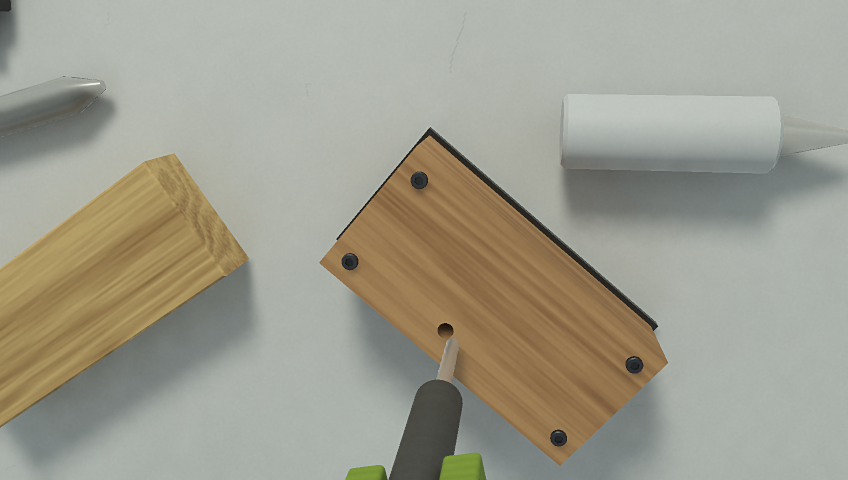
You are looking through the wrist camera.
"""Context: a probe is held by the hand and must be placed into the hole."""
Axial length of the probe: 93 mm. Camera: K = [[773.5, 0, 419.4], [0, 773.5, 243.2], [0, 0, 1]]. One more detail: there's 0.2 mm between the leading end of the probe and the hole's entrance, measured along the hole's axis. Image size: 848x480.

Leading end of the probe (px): (454, 337)
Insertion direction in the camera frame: [0.13, -0.23, 0.96]
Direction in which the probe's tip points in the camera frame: [0.13, -0.23, 0.96]
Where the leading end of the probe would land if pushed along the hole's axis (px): (454, 337)
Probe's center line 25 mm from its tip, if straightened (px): (444, 379)

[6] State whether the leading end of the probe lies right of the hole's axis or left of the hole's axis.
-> Right

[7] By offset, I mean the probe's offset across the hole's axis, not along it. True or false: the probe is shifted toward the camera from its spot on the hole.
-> False

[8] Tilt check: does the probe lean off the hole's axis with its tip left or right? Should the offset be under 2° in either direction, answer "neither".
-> neither
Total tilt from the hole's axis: 0°
